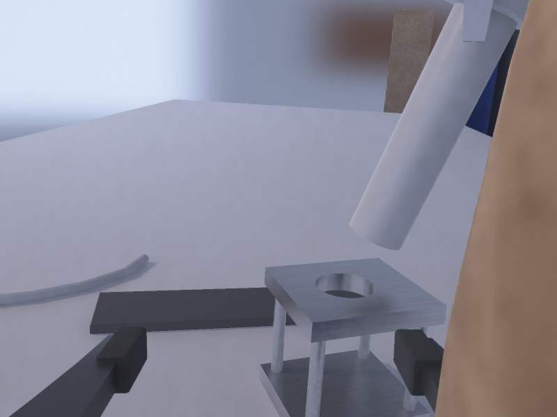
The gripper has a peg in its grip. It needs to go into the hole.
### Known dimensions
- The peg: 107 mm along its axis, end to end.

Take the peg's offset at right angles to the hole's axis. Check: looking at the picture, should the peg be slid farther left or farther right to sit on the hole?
Farther left
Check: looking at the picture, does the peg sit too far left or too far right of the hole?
Too far right
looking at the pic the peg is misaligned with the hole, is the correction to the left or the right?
to the left
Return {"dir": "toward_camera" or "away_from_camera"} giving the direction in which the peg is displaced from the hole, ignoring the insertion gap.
{"dir": "away_from_camera"}
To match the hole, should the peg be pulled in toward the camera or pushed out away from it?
Pulled in
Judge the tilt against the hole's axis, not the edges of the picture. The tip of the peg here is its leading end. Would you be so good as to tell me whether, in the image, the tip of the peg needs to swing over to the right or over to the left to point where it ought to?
It needs to swing 19° over to the right.
